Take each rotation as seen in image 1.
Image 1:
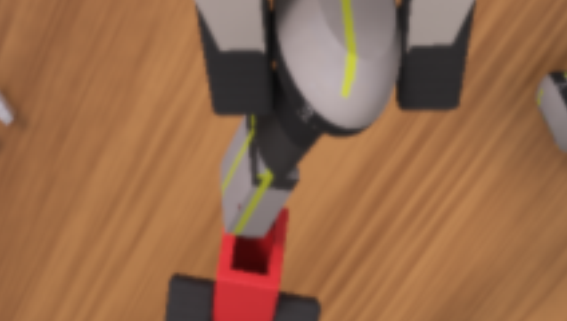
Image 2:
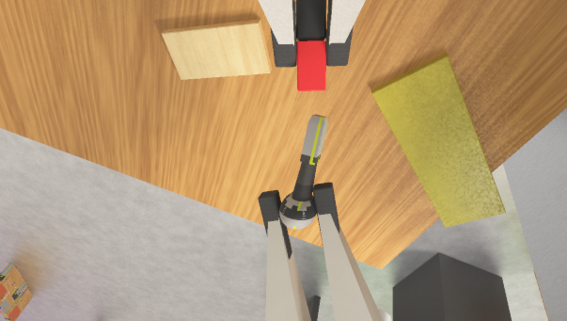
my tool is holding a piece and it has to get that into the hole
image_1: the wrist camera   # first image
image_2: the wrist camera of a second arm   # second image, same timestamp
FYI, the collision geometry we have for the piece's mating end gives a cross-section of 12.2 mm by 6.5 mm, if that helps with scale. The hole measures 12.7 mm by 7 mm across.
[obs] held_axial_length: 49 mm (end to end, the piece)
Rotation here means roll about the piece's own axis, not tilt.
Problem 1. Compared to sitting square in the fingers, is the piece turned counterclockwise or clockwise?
counterclockwise
